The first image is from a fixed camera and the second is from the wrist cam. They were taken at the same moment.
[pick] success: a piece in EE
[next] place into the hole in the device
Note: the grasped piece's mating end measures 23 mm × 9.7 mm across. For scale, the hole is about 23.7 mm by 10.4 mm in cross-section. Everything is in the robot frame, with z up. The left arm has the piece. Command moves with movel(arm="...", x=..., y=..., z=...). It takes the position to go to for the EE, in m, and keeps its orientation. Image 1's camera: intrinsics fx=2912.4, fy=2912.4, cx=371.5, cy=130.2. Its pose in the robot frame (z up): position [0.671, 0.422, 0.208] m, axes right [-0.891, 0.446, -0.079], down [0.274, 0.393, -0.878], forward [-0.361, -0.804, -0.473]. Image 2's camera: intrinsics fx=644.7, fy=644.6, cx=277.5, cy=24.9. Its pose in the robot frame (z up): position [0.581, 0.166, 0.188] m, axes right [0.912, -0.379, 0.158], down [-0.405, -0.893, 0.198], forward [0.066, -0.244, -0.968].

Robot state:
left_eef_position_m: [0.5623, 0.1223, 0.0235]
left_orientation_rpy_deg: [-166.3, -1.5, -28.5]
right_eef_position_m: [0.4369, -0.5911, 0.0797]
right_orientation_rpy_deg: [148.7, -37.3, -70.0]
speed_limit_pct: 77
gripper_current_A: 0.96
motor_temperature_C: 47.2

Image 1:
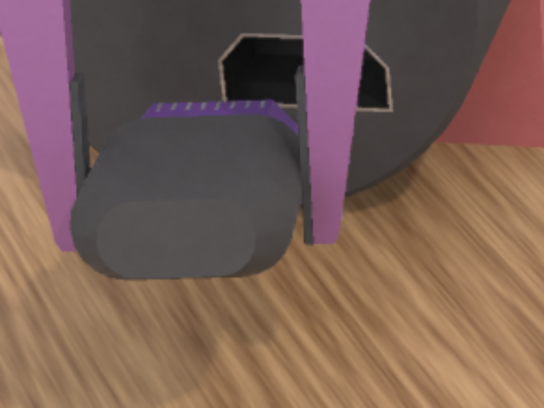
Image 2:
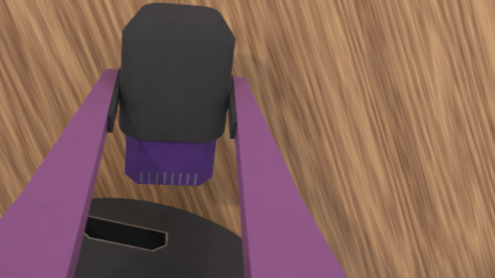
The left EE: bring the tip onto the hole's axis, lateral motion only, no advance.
movel(arm="left", x=0.5569, y=0.1269, z=0.0235)
